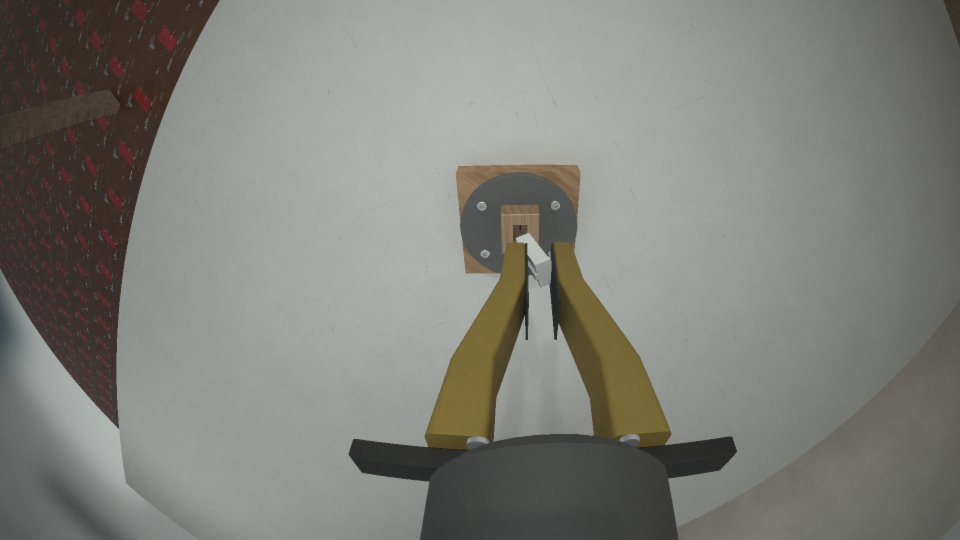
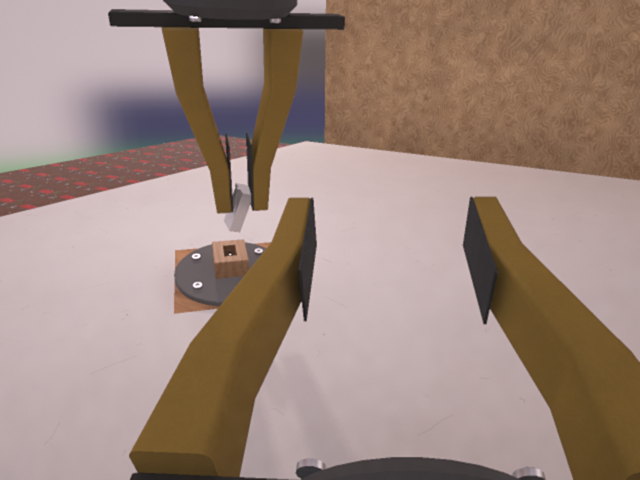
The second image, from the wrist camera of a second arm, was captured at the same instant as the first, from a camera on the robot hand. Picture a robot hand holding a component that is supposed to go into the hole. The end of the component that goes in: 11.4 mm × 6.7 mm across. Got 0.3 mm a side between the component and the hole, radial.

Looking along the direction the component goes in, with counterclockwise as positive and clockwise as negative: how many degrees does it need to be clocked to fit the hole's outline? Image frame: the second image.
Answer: -13°
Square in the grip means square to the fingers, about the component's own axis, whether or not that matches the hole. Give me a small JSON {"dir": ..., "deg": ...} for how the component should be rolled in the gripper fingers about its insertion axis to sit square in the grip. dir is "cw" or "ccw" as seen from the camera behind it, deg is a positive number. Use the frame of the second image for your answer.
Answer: {"dir": "cw", "deg": 13}
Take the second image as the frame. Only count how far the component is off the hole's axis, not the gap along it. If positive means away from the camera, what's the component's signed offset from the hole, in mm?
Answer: +3.2 mm
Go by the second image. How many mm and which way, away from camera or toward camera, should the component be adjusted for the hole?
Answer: 3.2 mm toward the camera.
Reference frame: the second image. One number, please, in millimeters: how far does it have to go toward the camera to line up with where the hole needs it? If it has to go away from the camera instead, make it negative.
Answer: +3.2 mm
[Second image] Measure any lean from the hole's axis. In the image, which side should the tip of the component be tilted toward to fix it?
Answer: Right
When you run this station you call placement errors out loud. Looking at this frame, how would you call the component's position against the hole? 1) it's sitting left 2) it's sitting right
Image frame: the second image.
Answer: 2
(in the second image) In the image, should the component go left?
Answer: Yes
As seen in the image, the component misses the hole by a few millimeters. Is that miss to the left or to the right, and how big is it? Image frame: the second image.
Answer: To the right, 1.8 mm
